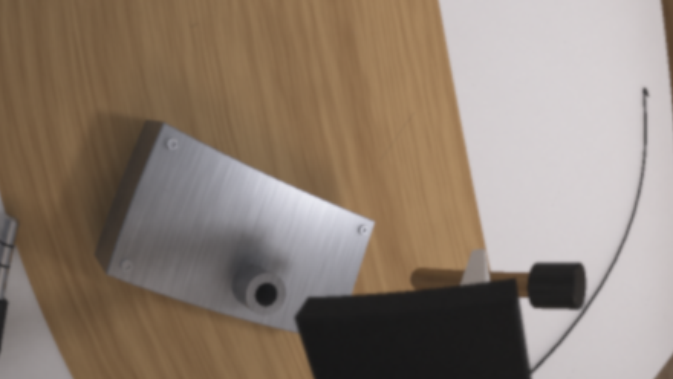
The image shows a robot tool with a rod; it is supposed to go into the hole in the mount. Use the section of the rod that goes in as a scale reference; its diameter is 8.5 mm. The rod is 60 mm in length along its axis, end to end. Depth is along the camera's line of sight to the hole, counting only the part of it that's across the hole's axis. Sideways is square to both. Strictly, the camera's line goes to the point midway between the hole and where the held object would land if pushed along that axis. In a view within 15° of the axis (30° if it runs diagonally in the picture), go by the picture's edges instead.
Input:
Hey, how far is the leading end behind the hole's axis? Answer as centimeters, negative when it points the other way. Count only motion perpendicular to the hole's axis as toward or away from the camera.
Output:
3.30
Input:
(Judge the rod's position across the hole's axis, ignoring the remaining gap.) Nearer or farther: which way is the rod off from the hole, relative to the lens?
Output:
Farther
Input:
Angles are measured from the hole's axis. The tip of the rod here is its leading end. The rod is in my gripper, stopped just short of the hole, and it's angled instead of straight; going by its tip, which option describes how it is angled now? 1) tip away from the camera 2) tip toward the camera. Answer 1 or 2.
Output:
2
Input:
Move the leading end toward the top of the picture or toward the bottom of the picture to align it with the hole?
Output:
Down
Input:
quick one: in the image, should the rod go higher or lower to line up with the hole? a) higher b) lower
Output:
b
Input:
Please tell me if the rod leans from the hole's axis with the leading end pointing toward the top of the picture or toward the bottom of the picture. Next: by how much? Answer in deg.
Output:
Down, 12 degrees
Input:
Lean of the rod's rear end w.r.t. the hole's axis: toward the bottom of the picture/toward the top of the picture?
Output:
Up
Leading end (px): (411, 278)
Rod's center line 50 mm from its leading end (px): (550, 285)
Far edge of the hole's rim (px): (276, 299)
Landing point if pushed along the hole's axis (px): (361, 262)
